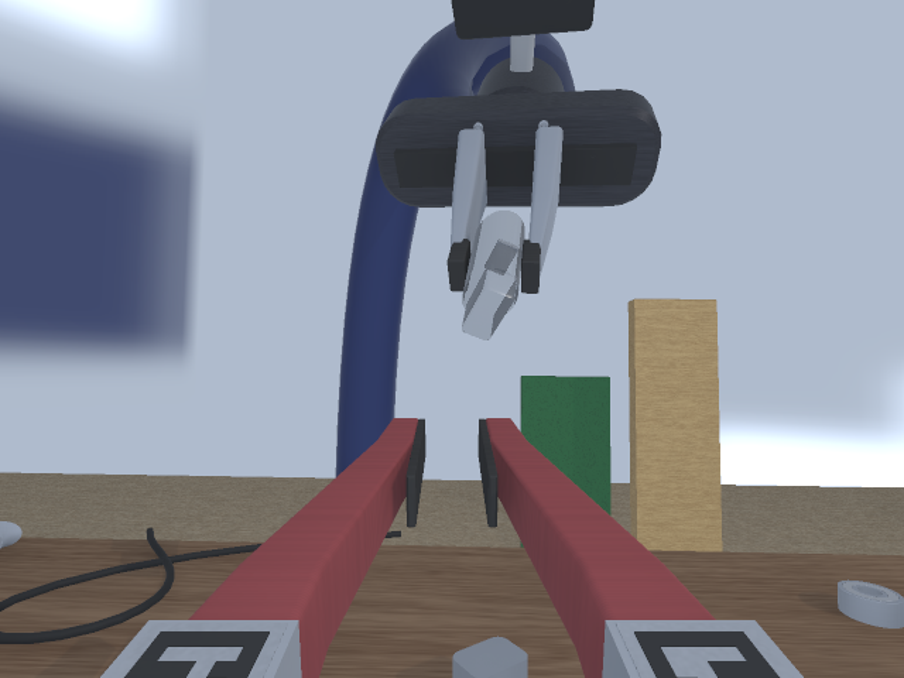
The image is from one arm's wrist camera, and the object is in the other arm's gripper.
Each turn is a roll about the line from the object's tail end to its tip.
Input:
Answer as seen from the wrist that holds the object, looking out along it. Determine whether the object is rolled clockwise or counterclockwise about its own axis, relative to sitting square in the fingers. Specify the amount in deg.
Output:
26° counterclockwise
